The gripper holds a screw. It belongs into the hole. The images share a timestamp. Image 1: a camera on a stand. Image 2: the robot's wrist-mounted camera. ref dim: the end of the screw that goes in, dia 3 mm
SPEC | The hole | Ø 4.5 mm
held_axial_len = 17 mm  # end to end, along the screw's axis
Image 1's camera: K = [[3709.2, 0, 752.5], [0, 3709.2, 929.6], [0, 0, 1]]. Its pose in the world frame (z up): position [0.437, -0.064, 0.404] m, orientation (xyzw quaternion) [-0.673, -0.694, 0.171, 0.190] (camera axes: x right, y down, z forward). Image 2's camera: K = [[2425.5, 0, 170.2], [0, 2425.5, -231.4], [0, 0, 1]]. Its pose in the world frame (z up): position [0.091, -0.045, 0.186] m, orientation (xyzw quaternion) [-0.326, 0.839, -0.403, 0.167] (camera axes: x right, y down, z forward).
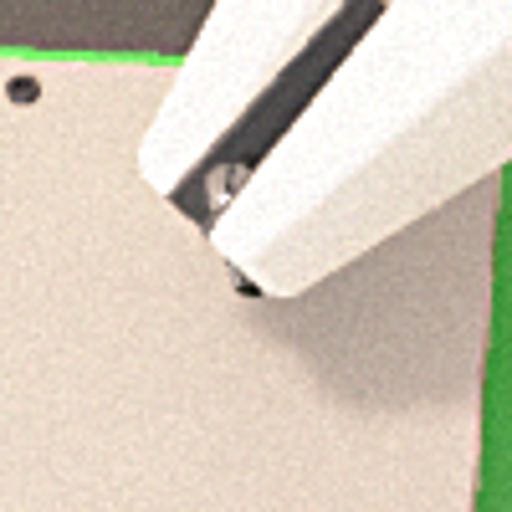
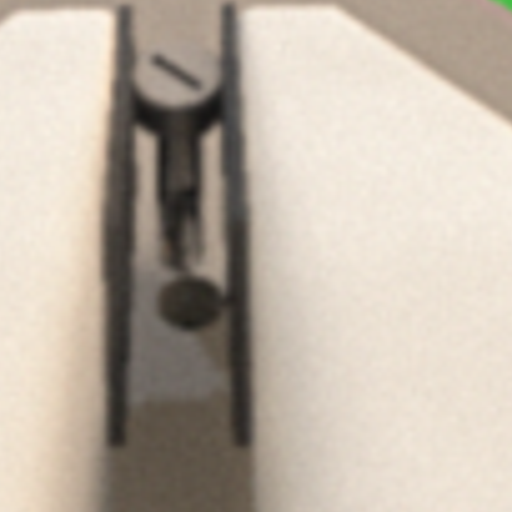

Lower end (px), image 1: (240, 278)
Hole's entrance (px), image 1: (251, 282)
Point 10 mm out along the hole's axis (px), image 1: (244, 225)
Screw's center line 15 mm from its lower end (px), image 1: (231, 190)
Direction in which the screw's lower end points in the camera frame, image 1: [-0.05, 0.50, 0.86]
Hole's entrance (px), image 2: (190, 302)
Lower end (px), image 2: (181, 255)
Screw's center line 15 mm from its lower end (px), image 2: (177, 92)
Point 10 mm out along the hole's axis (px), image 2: (188, 195)
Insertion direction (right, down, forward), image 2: [0.02, 0.78, 0.62]
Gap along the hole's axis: 2.5 mm
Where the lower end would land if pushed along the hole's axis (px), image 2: (181, 281)
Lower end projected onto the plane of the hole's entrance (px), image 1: (242, 292)

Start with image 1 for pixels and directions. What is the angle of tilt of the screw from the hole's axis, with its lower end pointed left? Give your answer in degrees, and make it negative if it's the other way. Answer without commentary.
1

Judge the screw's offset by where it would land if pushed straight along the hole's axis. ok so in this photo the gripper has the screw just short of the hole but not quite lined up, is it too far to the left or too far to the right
too far to the left

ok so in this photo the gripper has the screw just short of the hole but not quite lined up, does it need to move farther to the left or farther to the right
farther to the right

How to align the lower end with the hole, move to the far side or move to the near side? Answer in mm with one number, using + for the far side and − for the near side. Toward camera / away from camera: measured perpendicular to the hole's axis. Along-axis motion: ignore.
1.3

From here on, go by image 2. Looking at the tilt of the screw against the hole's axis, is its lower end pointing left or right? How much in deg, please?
0°
